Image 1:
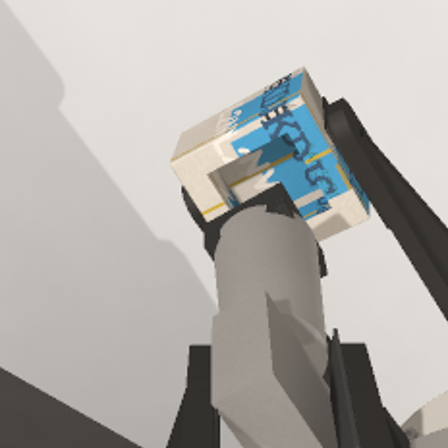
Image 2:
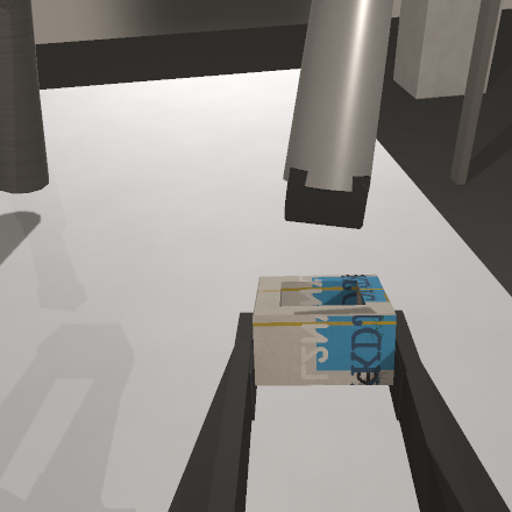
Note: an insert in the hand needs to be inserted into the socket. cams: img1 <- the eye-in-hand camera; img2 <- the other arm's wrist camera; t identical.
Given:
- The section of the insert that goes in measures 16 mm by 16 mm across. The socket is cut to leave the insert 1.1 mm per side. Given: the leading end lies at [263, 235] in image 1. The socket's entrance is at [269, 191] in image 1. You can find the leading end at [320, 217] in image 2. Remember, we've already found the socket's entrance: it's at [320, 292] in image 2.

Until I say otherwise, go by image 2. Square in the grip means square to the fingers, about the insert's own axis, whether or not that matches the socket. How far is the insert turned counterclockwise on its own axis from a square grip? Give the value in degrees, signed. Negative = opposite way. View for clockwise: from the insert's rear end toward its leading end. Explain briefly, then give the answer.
Across its leading end, its midline runs from [286, 213] to [356, 221]
Square in the fingers, that would run from [290, 211] to [353, 224]
So it's rolled about 30° counterclockwise
So: 30
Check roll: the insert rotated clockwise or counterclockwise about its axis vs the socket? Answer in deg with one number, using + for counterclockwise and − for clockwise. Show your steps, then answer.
Across its leading end, its midline runs from [286, 213] to [356, 221]
Matched to the socket, that would run from [286, 213] to [356, 221]
So it's rolled about 0°
So: 0
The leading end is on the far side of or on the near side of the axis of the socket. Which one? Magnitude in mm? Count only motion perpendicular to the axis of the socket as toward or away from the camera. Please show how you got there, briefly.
Image 2: leading end at [320, 217], socket at [320, 292]
Image 1: leading end at [263, 235], socket at [269, 191]
Let g be the gap along the axis, d the offset away from image 2's camera, and s the offset to the right in image 2
s ≈ 0.1 mm
In image 2 it looks 16.2 mm out along the axis: 0.95 g + 0.3 d = 16.2
In image 1 it looks 8.2 mm out along the axis: 0.44 g - 0.73 d - 0.53 s = 8.2
Solving: g = 17.3 mm, d = -0.9 mm
So: 0.9 mm to the near side
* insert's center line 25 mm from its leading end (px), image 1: [269, 300]
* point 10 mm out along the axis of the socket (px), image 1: [264, 214]
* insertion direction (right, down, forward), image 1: [0.19, -0.57, 0.80]
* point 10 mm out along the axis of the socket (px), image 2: [320, 249]
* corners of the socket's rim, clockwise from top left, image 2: [281, 281], [356, 280], [365, 304], [279, 306]
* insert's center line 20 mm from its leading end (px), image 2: [334, 121]
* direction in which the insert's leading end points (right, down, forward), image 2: [-0.10, 0.93, 0.35]
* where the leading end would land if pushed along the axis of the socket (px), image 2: [320, 293]
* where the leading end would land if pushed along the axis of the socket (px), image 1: [271, 194]
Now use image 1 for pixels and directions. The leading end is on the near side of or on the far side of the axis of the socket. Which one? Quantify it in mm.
0.6 mm to the far side
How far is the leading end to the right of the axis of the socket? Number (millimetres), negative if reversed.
0.5
